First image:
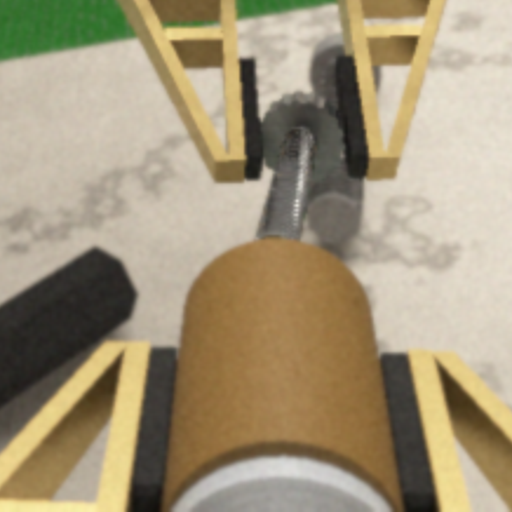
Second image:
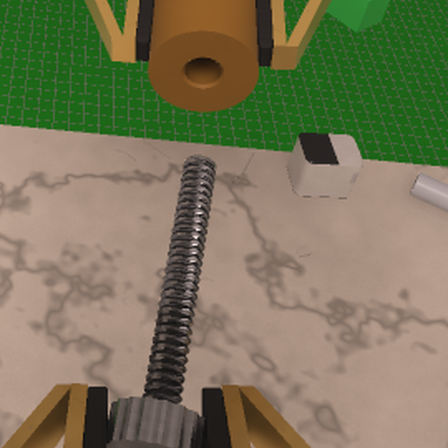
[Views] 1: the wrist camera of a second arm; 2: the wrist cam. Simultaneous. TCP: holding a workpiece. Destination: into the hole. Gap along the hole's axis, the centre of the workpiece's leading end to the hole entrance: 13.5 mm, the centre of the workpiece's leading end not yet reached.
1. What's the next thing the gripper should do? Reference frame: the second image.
Swing the workpiece's rear end 7° right and 7° to the near side, pivoting on its leading end. Move the workpiece 2 mm to the near side. Then guide it straight in.
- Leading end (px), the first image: (274, 254)
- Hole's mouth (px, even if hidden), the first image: (277, 324)
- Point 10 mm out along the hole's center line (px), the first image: (275, 253)
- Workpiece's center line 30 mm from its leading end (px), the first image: (300, 142)
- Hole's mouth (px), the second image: (203, 73)
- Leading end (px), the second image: (200, 163)
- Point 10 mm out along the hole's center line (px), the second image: (201, 129)
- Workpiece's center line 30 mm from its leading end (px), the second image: (158, 419)
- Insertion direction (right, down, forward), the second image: [0.09, -0.66, 0.75]
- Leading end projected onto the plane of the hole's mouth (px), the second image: (202, 85)
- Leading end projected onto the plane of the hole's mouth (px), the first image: (276, 350)
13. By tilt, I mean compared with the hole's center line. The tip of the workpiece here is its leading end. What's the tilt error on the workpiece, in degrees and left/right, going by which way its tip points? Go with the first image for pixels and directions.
6° left
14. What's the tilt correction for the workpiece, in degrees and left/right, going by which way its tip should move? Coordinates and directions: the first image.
6° right
